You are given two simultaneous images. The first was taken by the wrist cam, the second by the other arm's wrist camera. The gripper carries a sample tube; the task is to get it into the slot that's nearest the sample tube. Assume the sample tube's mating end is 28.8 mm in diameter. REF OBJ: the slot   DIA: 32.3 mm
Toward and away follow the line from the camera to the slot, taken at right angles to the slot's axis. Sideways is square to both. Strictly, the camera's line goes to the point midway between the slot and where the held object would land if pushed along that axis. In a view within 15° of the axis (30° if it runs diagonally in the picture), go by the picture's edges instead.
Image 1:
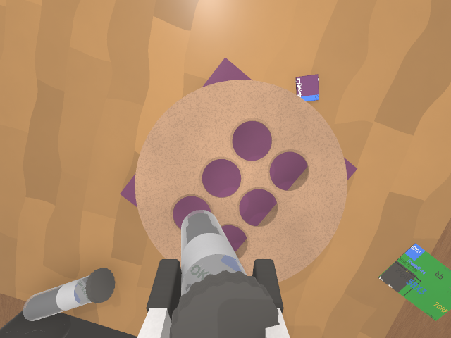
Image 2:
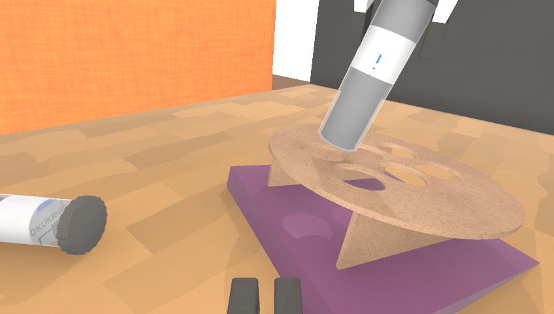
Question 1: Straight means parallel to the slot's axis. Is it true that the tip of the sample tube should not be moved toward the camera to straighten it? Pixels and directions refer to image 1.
No
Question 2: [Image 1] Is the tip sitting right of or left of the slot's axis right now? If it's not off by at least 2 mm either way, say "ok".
right
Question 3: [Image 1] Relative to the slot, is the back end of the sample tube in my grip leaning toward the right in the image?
Yes
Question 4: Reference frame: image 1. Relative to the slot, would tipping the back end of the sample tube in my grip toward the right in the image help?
No
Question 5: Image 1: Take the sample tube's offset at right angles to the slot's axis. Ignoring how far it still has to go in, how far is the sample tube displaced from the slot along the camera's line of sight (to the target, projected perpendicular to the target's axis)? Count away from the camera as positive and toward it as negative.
+2 mm
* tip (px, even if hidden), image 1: (200, 227)
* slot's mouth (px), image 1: (191, 215)
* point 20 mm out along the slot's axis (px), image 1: (187, 224)
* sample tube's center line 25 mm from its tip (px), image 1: (203, 241)
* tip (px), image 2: (336, 141)
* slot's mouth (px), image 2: (323, 150)
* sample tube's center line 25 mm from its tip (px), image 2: (353, 109)
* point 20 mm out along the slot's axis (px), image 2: (330, 124)
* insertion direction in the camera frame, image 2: [-0.17, 0.91, 0.37]
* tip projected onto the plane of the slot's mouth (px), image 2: (332, 156)
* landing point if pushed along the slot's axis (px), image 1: (201, 222)
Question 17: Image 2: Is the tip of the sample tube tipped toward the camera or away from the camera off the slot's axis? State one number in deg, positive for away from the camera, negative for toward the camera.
1.3
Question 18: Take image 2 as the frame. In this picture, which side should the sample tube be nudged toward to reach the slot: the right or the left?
It should be nudged toward the left.
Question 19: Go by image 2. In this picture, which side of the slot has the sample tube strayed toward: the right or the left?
It has strayed toward the right.
